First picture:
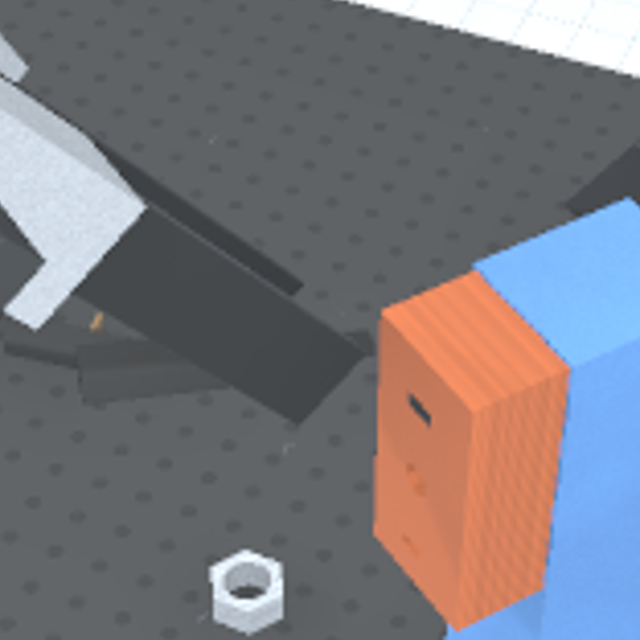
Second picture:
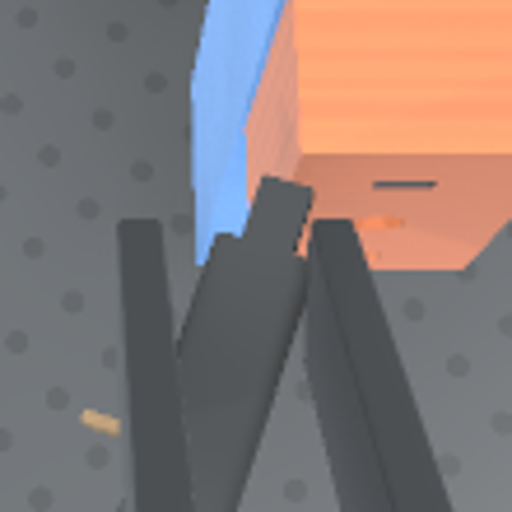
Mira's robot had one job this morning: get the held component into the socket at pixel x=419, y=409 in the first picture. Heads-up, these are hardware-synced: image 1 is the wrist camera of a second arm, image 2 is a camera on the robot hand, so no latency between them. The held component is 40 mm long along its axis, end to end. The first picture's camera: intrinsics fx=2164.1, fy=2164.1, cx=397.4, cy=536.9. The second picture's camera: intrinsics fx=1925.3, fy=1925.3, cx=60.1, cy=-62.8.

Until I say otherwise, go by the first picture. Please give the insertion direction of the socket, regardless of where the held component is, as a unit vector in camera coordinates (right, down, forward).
[0.84, -0.40, 0.37]
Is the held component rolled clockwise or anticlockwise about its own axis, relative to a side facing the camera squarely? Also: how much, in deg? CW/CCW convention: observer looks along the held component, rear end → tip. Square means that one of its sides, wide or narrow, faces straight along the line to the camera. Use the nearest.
Can't tell exactly from this view: probably between 46° clockwise and 11° anticlockwise. I'd look again from closer, or from another side.
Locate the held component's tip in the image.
[372, 343]
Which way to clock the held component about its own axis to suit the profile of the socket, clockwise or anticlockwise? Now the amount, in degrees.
Hard to tell from this view: probably between 34° clockwise and 5° clockwise. I'd look again from closer, or from another side.
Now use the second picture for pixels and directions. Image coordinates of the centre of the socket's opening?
[404, 185]
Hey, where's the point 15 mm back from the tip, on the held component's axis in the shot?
[232, 350]
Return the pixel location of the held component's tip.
[289, 183]
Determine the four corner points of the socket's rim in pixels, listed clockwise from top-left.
[376, 181], [436, 181], [431, 188], [372, 188]
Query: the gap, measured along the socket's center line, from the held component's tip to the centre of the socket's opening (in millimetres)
1
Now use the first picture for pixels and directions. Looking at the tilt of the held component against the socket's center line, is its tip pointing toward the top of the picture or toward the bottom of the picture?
down
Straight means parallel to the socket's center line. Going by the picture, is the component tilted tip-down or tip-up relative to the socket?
tip-down
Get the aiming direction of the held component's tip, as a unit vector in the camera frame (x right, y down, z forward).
[0.98, -0.12, 0.18]
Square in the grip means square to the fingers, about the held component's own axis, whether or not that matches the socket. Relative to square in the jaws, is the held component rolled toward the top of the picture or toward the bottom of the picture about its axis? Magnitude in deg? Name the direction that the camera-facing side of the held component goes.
Unclear from this view: probably between 23° up and 6° down. A closer look or another angle would help.
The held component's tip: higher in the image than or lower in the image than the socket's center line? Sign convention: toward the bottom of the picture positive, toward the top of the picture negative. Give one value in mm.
-11
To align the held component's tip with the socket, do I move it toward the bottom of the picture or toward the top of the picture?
down
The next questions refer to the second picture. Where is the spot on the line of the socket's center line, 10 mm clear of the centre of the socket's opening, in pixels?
[411, 300]
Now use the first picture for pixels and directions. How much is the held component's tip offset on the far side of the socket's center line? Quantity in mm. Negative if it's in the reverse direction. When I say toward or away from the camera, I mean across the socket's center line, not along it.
+3
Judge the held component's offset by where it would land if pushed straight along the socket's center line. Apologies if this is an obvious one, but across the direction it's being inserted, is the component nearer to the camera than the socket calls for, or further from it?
further
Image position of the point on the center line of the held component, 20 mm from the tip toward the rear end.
[226, 359]
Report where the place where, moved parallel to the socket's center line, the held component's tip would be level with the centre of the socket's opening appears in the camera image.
[378, 340]
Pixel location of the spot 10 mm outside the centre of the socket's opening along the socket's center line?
[356, 437]
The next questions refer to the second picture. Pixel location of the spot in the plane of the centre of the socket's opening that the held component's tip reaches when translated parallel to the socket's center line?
[288, 172]
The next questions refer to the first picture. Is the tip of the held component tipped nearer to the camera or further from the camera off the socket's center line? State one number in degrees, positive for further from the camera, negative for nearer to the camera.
-12
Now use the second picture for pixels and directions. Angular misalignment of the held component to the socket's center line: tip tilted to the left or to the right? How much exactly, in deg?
20° right
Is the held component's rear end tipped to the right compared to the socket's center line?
no
